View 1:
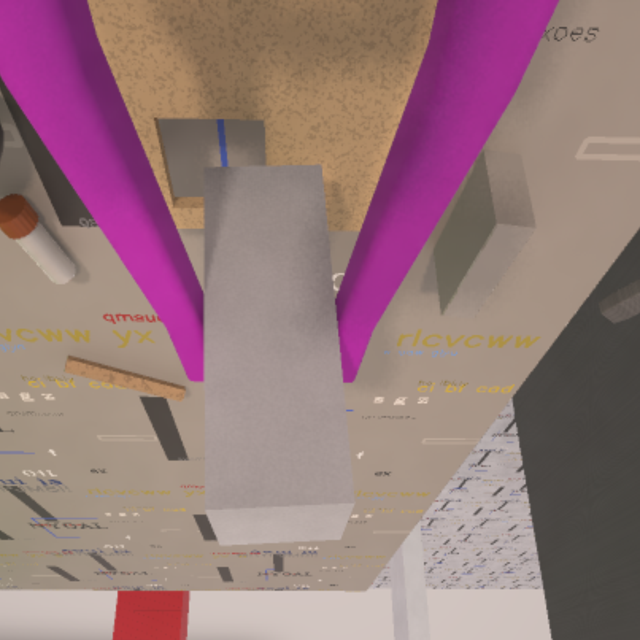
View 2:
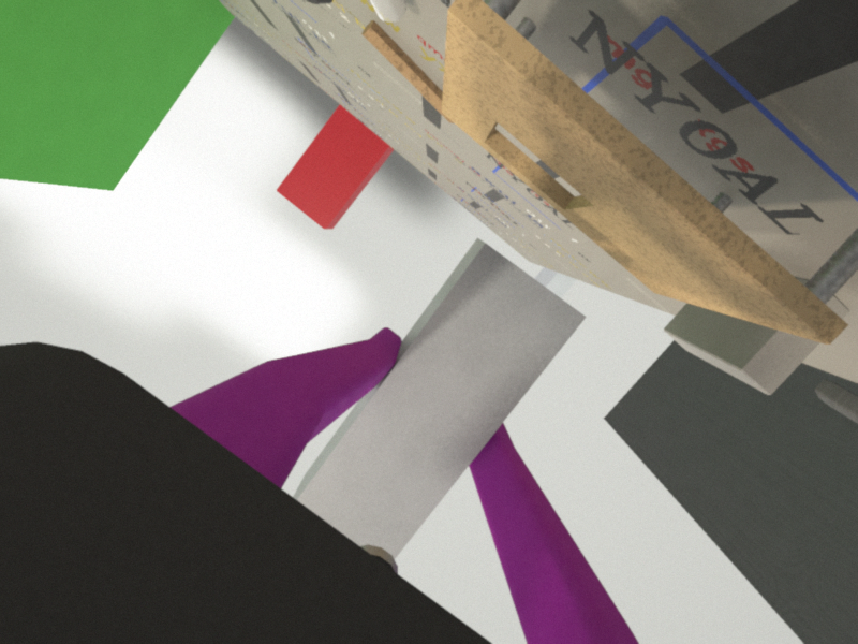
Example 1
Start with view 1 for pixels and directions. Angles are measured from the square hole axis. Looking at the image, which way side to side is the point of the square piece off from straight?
Left
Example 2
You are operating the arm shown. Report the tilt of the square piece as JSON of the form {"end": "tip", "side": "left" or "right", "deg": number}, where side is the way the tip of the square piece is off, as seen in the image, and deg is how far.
{"end": "tip", "side": "left", "deg": 3}
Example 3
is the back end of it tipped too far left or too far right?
right
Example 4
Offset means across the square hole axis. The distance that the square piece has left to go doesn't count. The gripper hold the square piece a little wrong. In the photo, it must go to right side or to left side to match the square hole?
Left side
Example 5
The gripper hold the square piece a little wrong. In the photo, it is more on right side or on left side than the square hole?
Right side
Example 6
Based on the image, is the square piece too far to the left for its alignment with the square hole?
No
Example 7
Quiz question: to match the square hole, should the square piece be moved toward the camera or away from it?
Away from it
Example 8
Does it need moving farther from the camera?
Yes.
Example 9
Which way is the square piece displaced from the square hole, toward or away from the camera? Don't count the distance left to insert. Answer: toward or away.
toward
